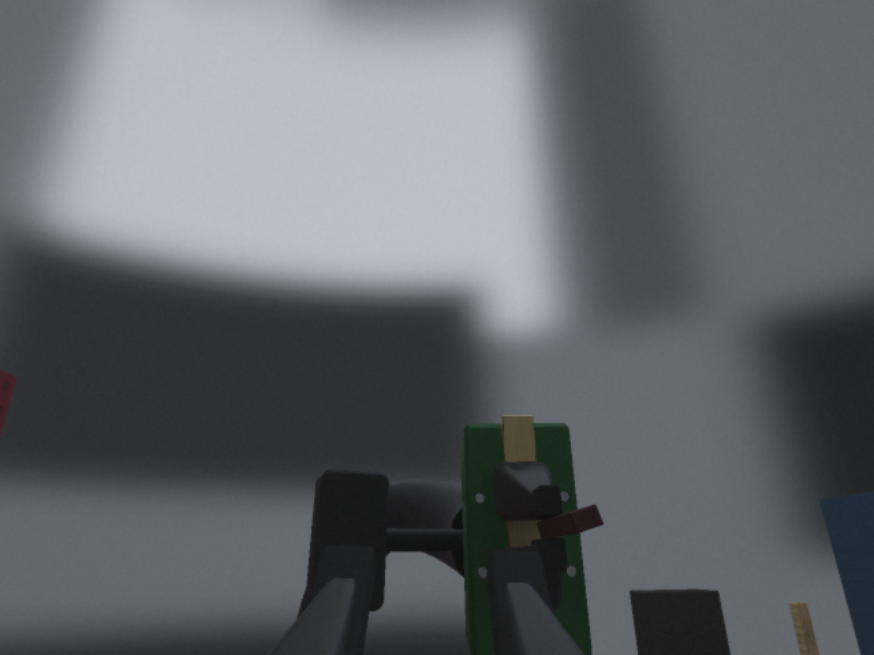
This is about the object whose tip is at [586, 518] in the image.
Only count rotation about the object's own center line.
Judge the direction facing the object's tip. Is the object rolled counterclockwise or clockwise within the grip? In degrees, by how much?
16 degrees counterclockwise
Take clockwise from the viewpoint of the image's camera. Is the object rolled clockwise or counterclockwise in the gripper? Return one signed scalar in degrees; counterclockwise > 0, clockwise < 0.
+16
